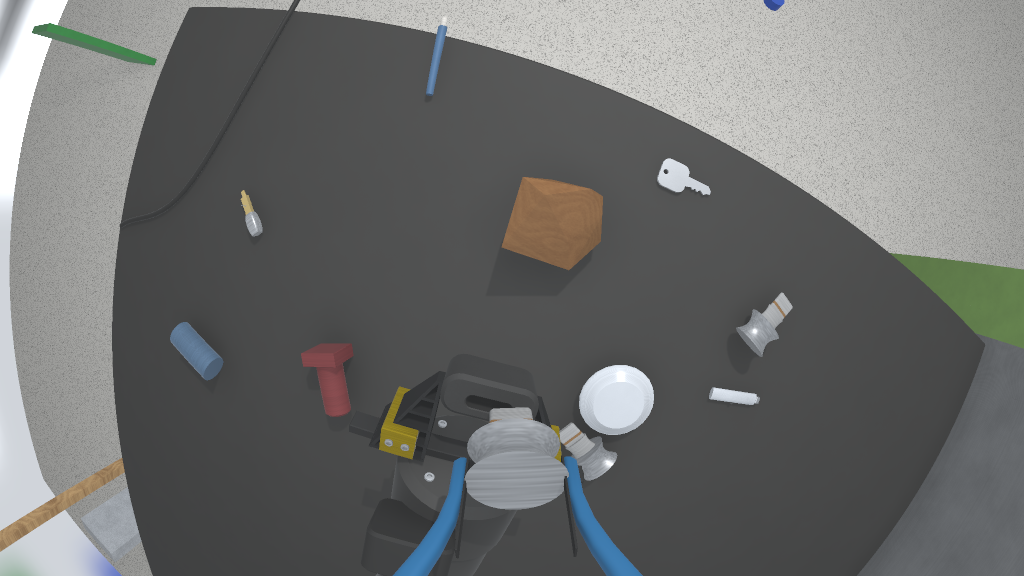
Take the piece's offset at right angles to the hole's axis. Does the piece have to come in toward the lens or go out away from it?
in
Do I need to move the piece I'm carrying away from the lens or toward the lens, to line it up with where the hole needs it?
I need to move it toward the lens.
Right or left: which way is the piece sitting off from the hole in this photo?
right
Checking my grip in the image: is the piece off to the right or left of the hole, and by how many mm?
Right, 9.2 mm
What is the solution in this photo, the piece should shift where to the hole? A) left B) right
A
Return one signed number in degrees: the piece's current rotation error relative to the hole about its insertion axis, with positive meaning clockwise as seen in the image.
-17
